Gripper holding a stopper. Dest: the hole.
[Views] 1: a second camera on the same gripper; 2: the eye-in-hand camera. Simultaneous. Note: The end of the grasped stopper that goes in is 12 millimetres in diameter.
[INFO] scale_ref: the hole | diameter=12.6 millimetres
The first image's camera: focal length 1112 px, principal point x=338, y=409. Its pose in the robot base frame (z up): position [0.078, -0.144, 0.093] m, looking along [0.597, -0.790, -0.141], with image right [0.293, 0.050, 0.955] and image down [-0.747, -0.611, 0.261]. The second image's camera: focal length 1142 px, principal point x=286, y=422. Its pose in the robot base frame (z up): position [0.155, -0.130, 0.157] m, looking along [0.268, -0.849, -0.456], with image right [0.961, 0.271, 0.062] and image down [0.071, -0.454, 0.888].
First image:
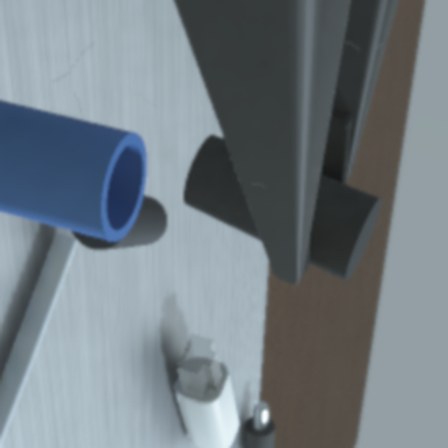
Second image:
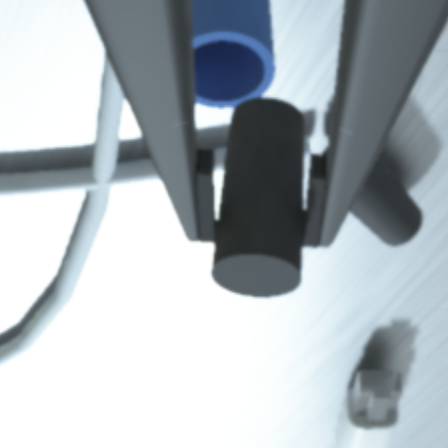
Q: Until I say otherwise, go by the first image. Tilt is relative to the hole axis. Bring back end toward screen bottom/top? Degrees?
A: Toward screen top, 9°

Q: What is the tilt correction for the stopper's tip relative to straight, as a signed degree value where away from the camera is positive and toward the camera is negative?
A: +2°

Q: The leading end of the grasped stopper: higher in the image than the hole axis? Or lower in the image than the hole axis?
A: higher

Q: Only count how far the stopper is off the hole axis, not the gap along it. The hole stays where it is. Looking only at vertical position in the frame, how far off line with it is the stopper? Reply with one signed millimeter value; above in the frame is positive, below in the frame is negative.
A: +5 mm

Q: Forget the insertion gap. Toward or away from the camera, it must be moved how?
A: Toward the camera

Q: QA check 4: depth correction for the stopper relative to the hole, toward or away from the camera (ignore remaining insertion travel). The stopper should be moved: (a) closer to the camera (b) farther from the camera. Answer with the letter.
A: a
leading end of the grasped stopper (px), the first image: x=200, y=170
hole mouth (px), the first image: x=125, y=187
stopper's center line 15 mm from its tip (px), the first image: x=294, y=210
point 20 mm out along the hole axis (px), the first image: x=256, y=220
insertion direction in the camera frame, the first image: [-0.95, -0.26, 0.14]
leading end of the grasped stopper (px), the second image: x=267, y=119
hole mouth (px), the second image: x=222, y=72
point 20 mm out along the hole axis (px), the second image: x=227, y=177
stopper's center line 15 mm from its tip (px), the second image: x=261, y=208
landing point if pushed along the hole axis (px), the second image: x=264, y=73
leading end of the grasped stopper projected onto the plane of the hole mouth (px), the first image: x=141, y=155
